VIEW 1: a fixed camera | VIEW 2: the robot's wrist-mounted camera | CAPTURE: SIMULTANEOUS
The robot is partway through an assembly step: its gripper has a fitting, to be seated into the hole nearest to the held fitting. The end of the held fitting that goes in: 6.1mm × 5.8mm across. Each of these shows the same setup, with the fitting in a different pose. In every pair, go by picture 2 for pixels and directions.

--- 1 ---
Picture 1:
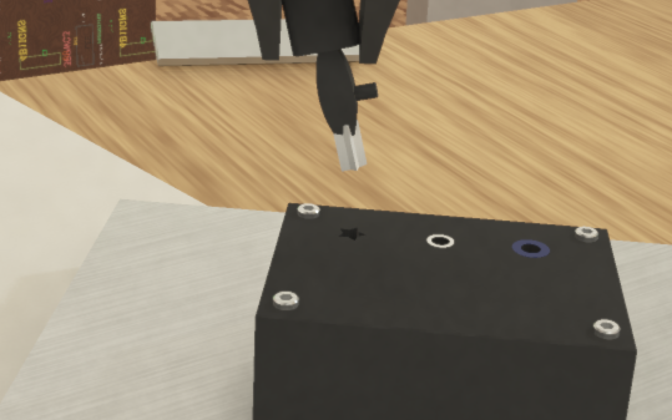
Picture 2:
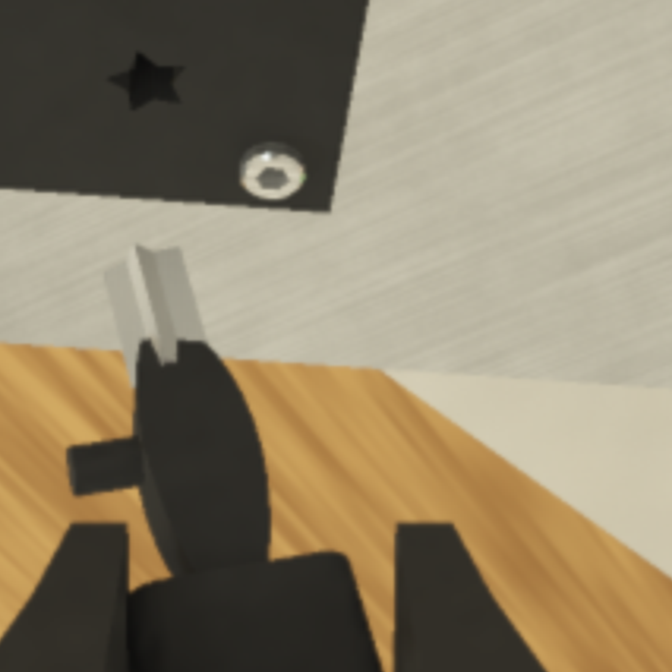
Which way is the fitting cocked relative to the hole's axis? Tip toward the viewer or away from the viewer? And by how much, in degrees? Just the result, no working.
Toward, 2 degrees
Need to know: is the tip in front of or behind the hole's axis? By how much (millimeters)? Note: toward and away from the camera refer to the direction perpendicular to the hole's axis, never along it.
Behind, 6.0 mm
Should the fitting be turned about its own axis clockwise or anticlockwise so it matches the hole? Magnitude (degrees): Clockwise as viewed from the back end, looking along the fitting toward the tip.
Clockwise, 2 degrees
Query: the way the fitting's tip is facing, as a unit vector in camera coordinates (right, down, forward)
[-0.24, -0.66, 0.71]

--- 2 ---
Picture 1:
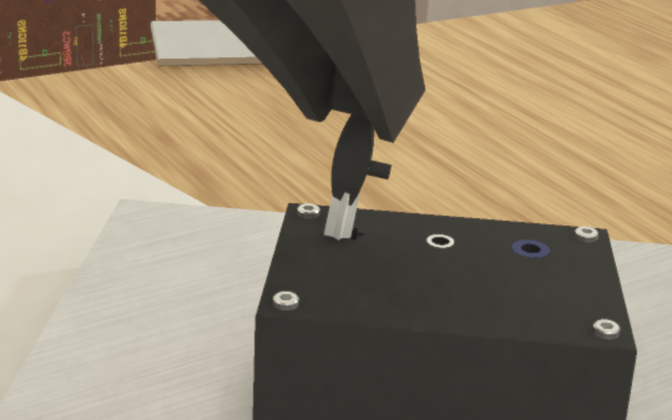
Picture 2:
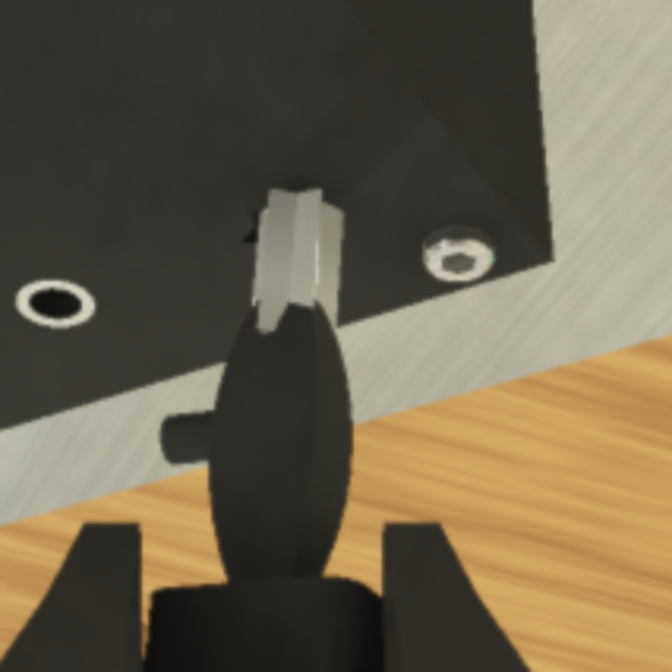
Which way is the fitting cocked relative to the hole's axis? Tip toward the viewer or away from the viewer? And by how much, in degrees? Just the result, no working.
Toward, 11 degrees
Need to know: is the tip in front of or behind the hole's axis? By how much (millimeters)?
In front, 3.9 mm
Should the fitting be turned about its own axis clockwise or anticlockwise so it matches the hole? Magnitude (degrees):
Anticlockwise, 4 degrees
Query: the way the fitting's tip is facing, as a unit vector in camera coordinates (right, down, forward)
[0.08, -0.84, 0.54]

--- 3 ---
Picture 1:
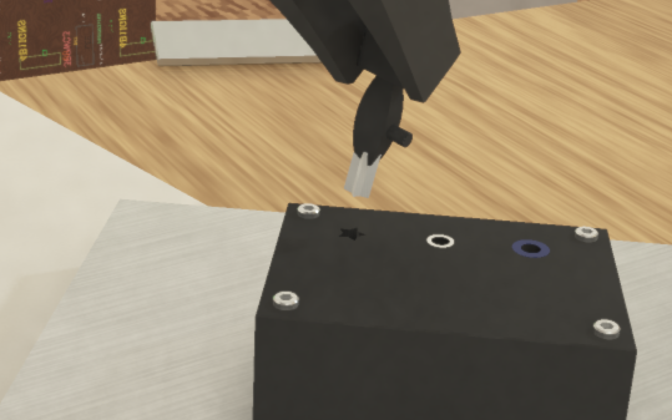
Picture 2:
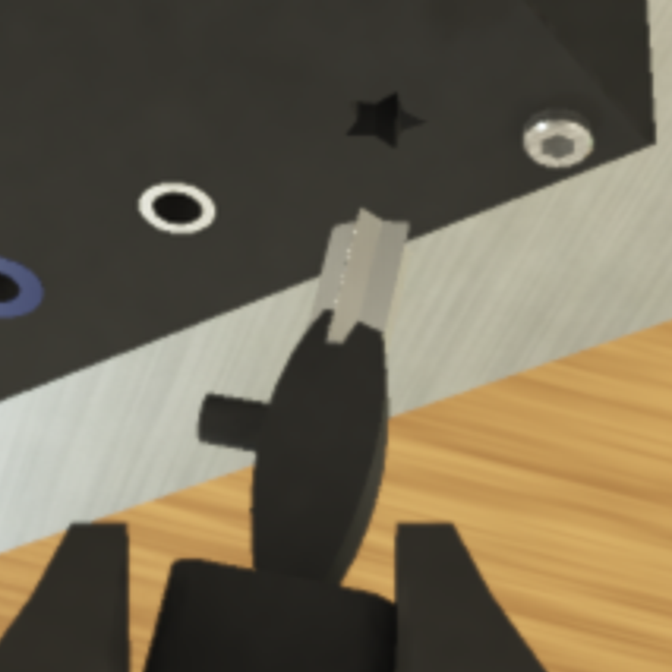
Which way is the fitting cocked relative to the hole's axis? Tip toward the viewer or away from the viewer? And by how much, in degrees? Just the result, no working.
Toward, 7 degrees
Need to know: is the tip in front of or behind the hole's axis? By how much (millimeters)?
Behind, 1.4 mm
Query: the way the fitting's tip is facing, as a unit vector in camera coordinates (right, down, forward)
[0.23, -0.76, 0.60]

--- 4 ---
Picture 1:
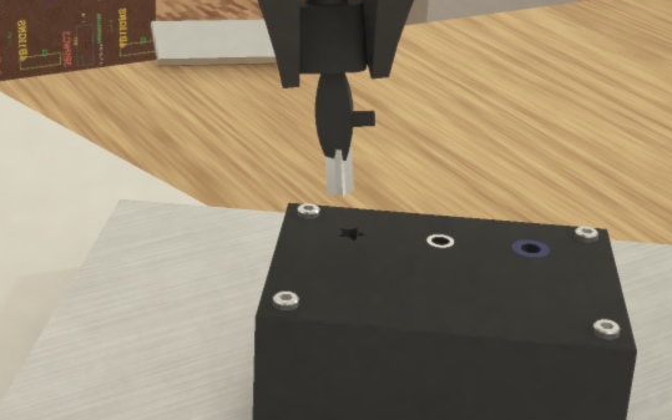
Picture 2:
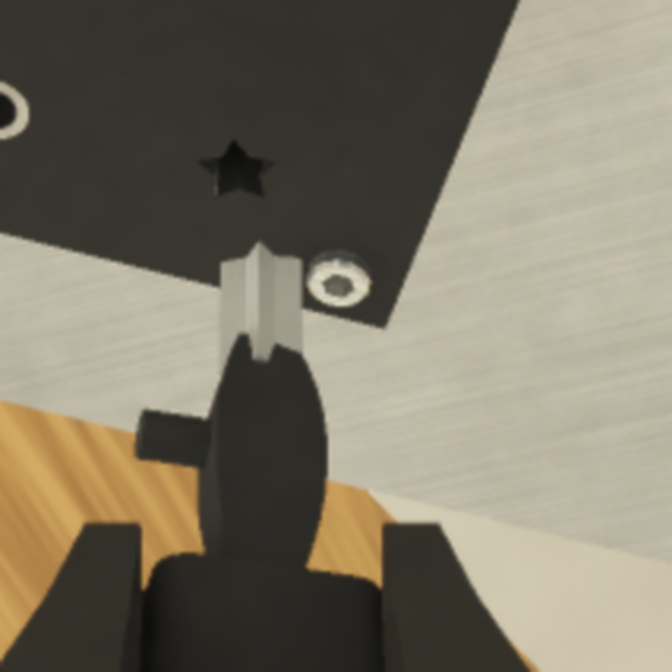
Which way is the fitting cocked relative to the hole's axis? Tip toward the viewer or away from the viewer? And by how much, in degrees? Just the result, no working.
Toward, 3 degrees
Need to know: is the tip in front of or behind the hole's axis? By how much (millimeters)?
Behind, 0.1 mm
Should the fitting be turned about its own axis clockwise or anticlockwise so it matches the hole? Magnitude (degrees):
0 degrees
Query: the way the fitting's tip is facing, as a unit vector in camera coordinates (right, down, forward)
[0.00, -0.65, 0.76]
